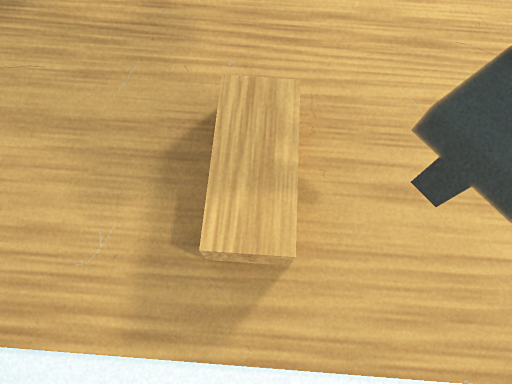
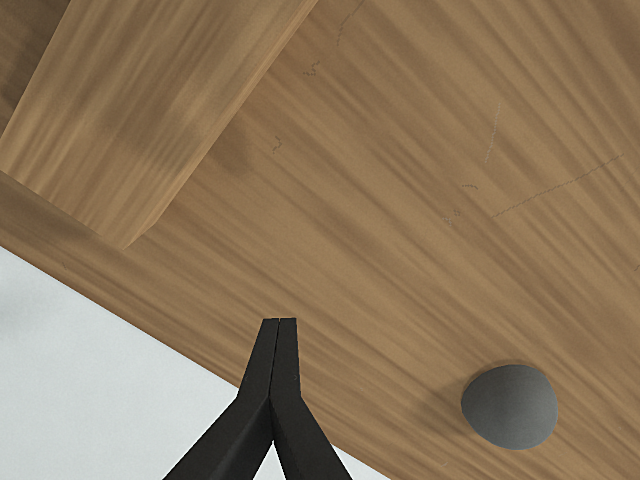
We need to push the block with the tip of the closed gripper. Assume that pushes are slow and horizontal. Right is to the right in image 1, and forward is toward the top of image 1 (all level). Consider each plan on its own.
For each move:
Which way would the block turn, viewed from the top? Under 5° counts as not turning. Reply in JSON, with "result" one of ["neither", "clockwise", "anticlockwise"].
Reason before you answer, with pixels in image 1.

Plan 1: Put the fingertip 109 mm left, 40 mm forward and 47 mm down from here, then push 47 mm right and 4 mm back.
Center of mass: (254, 167)
Path: (184, 151) to (268, 158)
Looking along the push, its line passes 8 mm left of the center of mass.
Pushing on the left turns it clockwise.
Answer: {"result": "clockwise"}

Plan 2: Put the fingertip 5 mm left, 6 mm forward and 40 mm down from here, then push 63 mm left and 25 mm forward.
Center of mass: (254, 167)
Path: (379, 206) to (256, 162)
Looking along the push, its line passes 2 mm right of the center of mass.
That leaves almost no lever to turn it.
Answer: {"result": "neither"}

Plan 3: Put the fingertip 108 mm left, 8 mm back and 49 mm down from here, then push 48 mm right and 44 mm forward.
Center of mass: (254, 167)
Path: (180, 235) to (271, 160)
Looking along the push, its line passes 1 mm right of the center of mass.
The fingertip meets that side 46° from head-on, so it slides along it, and the force ends up right of the center of mass.
That turns it counterclockwise.
Answer: {"result": "anticlockwise"}

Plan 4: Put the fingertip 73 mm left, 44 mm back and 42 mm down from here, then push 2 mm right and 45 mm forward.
Center of mass: (254, 167)
Path: (247, 308) to (252, 215)
The line of the push goes through the center of mass.
That leaves almost no lever to turn it.
Answer: {"result": "neither"}

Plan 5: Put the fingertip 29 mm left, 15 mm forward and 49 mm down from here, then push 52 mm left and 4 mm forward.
Center of mass: (254, 167)
Path: (327, 195) to (232, 188)
Looking along the push, its line passes 11 mm left of the center of mass.
Pushing on the left turns it clockwise.
Answer: {"result": "clockwise"}

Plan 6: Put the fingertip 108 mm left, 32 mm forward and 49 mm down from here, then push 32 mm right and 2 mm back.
Center of mass: (254, 167)
Path: (185, 166) to (242, 170)
The line of the push goes through the center of mass.
That leaves almost no lever to turn it.
Answer: {"result": "neither"}
